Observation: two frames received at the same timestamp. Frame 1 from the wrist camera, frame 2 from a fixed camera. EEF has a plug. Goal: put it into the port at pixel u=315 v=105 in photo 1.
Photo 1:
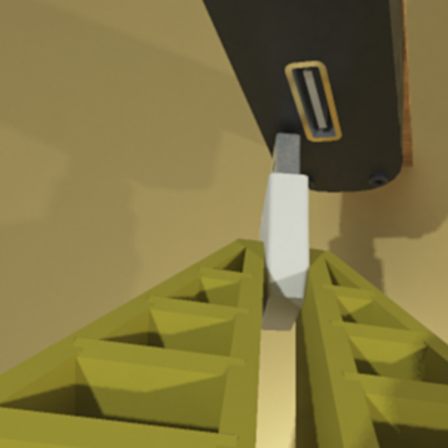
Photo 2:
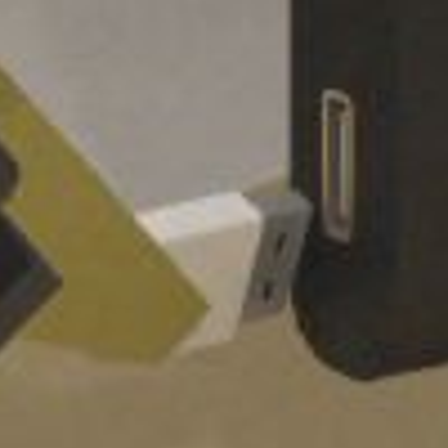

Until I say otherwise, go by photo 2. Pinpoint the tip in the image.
[290, 252]
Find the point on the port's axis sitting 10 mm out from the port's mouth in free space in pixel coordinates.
[279, 177]
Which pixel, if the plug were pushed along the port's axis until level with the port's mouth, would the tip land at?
[299, 250]
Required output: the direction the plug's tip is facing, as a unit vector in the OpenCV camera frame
[0.78, -0.19, 0.59]
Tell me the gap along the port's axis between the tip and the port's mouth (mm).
2 mm
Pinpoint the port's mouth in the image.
[337, 166]
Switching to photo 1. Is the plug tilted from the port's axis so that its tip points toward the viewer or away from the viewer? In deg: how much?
away, 1°
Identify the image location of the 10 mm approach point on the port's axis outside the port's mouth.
[311, 149]
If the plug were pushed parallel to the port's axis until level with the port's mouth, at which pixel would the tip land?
[283, 155]
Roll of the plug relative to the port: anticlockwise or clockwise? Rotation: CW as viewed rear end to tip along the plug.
clockwise
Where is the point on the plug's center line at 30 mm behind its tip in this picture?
[281, 293]
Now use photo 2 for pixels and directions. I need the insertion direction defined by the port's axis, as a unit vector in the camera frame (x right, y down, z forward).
[0.84, -0.17, 0.52]
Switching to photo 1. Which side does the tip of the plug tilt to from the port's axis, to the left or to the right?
left
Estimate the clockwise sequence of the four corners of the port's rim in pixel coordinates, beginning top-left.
[290, 68], [318, 65], [336, 136], [312, 138]
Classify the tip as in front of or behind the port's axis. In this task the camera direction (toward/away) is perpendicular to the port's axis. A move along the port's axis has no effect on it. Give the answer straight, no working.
behind
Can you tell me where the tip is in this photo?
[282, 161]
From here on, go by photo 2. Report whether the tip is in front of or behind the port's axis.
behind
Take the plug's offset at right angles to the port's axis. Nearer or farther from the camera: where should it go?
nearer
